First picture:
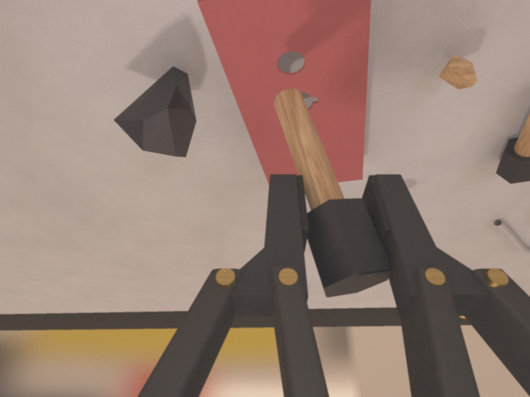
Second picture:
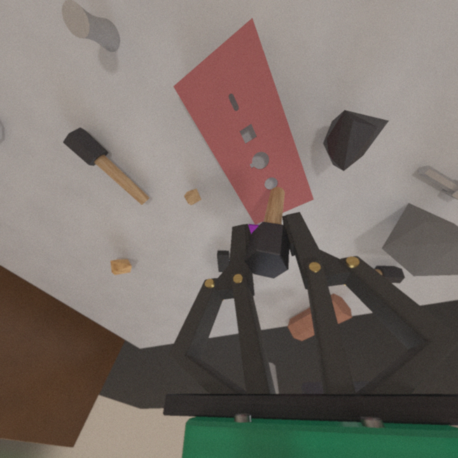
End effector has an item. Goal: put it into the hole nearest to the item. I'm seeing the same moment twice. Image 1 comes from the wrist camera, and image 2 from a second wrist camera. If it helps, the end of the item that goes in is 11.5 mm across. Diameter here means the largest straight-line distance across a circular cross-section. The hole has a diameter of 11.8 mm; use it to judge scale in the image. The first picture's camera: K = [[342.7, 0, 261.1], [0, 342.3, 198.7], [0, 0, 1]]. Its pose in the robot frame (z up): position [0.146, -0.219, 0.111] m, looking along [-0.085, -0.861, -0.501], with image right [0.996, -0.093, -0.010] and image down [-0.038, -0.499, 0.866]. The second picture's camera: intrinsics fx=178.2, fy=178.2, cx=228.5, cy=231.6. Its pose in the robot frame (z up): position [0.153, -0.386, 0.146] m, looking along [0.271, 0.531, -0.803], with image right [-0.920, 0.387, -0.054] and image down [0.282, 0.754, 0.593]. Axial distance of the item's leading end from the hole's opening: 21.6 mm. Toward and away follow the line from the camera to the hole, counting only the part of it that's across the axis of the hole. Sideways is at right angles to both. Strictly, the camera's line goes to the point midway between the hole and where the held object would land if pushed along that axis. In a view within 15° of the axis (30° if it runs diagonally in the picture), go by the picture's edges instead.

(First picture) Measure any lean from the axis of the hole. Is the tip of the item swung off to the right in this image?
No.
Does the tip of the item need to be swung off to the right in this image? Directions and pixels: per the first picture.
Yes.
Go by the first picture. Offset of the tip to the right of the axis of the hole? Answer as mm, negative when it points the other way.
-1.9
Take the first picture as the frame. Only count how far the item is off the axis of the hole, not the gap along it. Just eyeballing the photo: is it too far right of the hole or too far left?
It's too far left.
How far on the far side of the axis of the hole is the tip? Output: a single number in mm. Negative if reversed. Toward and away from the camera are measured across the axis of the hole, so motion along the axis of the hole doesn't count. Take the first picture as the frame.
-0.3
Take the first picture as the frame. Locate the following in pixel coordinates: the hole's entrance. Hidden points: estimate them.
(291, 64)
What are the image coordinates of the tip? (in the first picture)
(288, 100)
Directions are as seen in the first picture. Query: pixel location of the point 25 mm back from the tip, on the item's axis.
(306, 148)
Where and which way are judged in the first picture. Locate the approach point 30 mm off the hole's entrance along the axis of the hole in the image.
(293, 116)
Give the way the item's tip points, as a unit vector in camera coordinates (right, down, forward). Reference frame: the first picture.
[-0.22, -0.84, 0.49]
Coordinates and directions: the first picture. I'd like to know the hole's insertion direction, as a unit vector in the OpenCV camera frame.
[0.01, -0.87, 0.50]
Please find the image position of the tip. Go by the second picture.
(277, 193)
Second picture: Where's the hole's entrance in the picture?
(271, 183)
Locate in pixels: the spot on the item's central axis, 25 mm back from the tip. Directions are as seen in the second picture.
(274, 210)
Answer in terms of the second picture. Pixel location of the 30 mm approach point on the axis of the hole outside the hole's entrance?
(276, 198)
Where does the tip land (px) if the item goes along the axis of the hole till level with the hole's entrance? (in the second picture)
(273, 183)
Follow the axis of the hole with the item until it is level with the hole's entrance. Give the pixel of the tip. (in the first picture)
(286, 63)
